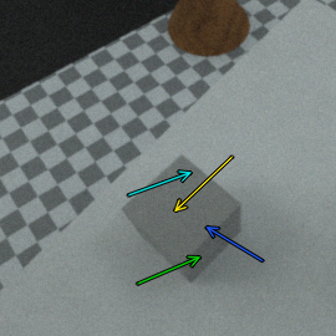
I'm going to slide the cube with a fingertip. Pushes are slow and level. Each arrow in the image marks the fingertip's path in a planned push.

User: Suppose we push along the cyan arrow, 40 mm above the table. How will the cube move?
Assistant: It slides, and turns clockwise by about 20° (seen from above).
